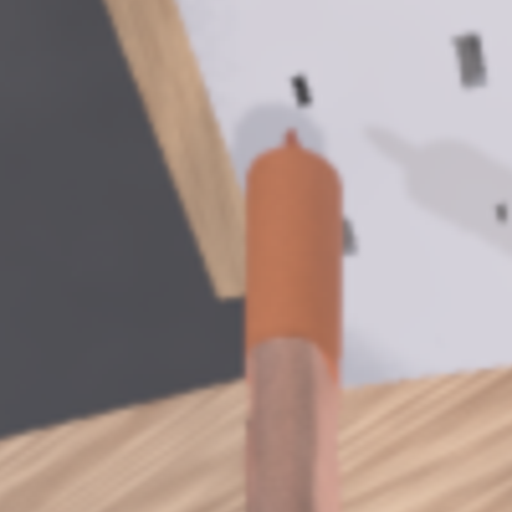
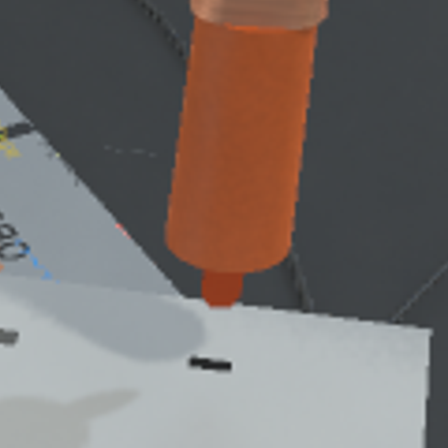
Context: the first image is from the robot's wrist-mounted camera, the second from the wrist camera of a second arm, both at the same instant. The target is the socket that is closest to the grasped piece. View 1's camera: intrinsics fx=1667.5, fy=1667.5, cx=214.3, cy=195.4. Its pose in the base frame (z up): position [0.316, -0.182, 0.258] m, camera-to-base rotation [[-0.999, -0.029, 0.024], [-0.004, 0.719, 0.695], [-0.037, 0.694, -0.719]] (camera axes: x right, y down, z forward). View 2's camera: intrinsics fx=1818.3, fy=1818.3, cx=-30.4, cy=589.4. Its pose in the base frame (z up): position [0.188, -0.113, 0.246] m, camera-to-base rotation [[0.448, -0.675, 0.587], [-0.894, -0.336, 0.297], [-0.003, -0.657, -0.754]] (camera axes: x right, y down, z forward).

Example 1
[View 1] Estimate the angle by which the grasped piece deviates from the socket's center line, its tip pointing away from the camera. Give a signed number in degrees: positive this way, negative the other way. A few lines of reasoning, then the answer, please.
If it were straight, the grasped piece would be seen about 42° from end-on
It's seen about 42° from end-on
Its rear end leans 42 - 42 = 0°
So: 0
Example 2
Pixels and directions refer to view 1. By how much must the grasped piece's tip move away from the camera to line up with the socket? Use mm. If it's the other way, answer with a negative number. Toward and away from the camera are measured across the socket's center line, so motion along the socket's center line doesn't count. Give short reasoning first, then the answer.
View 1: tip at (294, 135), socket at (301, 90)
View 2: tip at (219, 306), socket at (210, 364)
Let g be the gap along the axis, d the offset away from view 1's camera, and s the offset to the right in view 1
s ≈ -0.7 mm
In view 1 it looks 4.2 mm out along the axis: 0.65 g + 0.76 d = 4.2
In view 2 it looks 0.1 mm across the axis (right is positive): -0.97 d - 0.25 s = 0.1
Solving: g = 6.4 mm, d = 0.1 mm
So: -0.1
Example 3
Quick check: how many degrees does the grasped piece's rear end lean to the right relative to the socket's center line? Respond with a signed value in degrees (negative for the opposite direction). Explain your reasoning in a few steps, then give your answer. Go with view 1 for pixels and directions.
Tip at (294, 135)
30 mm back along its center line: (293, 377)
If it were straight, that would be at (293, 377)
The difference has a component of 0.0 px to the left
At about 12.11 px/mm, that's 0.0 / 12.11 = 0.0 mm
Its rear end leans asin(0.0 / 30) = 0° that way
So: 0
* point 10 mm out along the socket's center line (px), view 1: (301, 159)
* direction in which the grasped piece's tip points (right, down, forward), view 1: [0.04, -0.69, 0.72]
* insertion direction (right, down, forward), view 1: [0.04, -0.69, 0.72]
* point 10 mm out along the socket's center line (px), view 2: (220, 279)
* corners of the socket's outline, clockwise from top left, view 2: (189, 356), (232, 362), (230, 372), (187, 366)
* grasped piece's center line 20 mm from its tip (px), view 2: (243, 117)
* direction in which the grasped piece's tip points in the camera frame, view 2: [0.00, 0.66, 0.75]
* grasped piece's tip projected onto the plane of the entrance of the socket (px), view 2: (212, 359)
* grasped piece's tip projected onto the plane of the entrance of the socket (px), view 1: (294, 91)
